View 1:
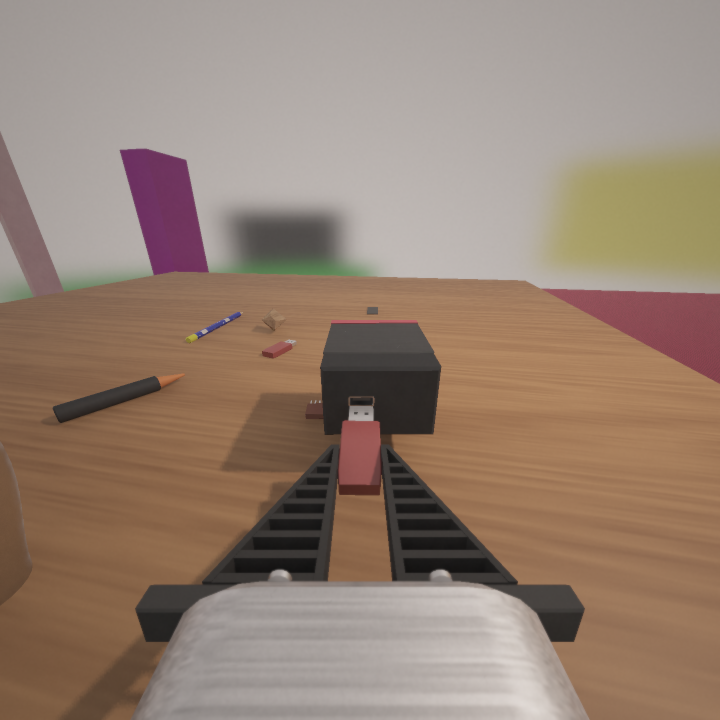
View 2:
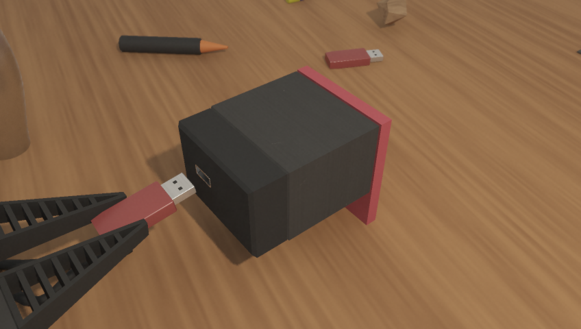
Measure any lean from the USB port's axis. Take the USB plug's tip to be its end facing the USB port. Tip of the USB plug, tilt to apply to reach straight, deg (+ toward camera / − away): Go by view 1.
-8°

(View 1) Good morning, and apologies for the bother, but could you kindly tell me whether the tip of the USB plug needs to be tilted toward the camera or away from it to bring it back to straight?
Away

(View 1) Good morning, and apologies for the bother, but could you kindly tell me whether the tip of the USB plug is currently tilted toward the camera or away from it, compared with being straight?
Toward
